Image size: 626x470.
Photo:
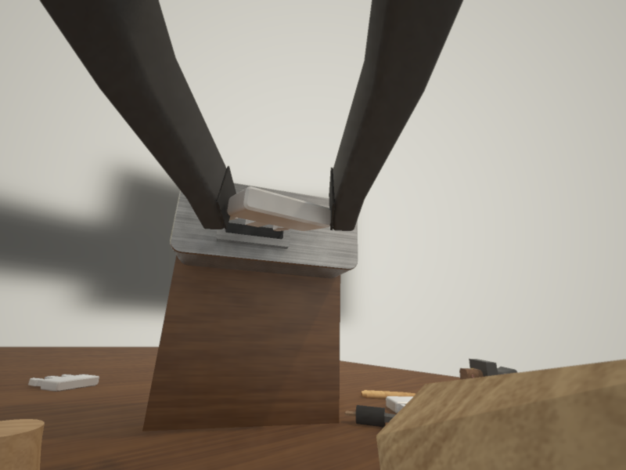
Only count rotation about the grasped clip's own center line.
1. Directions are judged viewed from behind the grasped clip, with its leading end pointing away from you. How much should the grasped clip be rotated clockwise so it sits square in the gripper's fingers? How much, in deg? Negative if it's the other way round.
-7

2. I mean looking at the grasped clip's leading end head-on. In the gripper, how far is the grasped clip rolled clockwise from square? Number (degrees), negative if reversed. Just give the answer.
-7

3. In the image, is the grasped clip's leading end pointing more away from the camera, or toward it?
away
